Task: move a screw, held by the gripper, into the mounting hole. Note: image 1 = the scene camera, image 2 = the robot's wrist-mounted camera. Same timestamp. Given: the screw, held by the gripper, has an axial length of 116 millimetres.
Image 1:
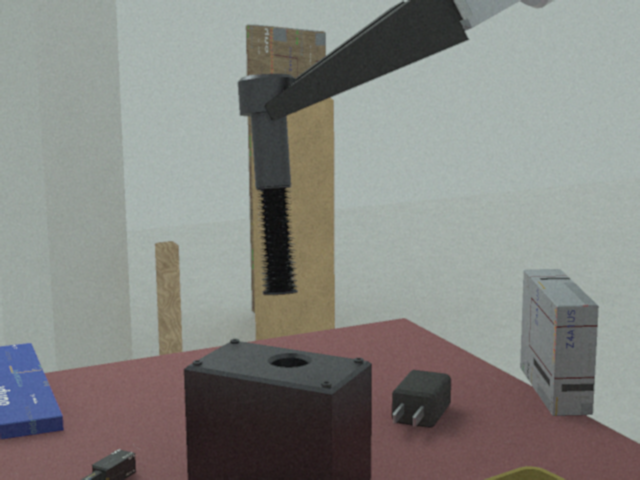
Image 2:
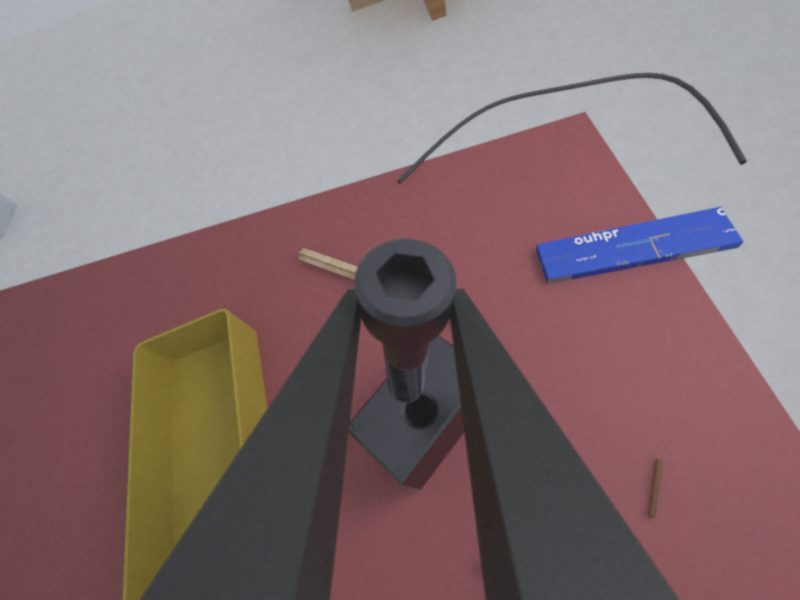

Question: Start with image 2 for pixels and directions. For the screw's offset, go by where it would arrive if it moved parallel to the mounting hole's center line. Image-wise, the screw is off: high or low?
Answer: High

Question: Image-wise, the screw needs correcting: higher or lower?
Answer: Lower

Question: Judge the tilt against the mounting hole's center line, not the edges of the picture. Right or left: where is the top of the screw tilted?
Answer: right
